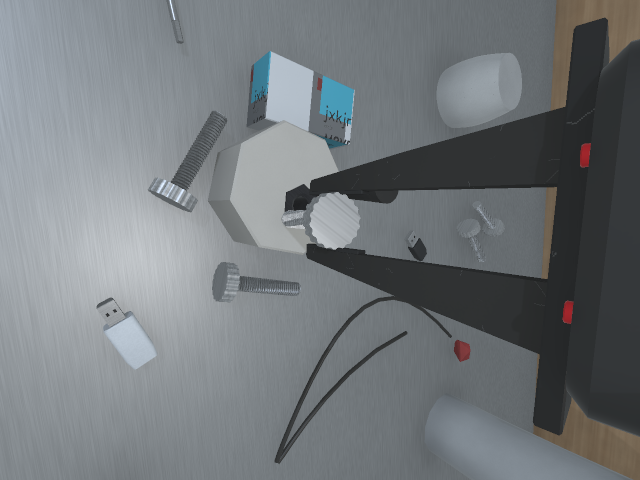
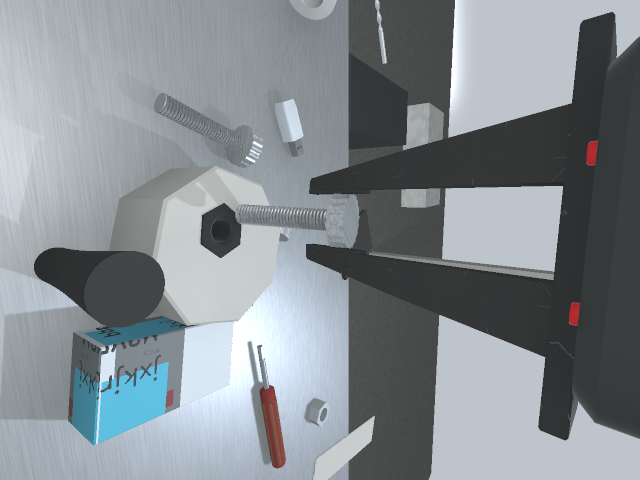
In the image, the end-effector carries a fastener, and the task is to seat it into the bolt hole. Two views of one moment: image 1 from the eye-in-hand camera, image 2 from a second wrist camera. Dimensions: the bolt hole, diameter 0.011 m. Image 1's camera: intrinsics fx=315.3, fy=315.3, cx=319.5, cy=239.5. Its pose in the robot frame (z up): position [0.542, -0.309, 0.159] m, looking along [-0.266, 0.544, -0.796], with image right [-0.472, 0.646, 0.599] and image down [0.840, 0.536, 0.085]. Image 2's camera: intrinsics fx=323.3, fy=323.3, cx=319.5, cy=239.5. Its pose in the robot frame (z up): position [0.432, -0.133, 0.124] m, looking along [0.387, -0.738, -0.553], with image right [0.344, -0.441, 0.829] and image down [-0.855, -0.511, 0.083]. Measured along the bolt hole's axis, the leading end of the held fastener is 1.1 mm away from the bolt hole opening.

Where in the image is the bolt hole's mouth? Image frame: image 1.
(302, 205)
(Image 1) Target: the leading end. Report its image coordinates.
(289, 219)
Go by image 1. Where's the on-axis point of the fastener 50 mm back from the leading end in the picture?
(328, 220)
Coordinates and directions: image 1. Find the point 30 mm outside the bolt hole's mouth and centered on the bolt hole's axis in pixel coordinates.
(334, 205)
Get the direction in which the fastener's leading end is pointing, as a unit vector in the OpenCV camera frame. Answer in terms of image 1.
[-0.43, -0.07, 0.90]
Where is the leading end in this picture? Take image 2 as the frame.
(241, 214)
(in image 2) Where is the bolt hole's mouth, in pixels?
(223, 230)
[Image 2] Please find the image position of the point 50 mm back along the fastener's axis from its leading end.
(336, 220)
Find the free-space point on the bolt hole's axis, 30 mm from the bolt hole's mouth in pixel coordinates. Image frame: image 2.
(270, 235)
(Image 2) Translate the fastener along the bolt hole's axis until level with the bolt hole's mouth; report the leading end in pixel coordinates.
(239, 214)
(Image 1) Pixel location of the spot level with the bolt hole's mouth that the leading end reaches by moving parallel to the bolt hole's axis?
(288, 218)
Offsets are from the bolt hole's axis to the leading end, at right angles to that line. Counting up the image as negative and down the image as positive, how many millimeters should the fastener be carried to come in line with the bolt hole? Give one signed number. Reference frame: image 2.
+9 mm
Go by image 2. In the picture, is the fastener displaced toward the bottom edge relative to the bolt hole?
No
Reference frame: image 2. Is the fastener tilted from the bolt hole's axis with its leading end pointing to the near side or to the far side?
Near side
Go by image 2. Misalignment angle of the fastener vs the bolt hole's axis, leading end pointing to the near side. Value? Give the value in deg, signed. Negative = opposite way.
12
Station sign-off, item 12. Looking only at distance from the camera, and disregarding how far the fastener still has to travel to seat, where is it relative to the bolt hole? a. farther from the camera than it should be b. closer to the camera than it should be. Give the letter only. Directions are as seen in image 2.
a
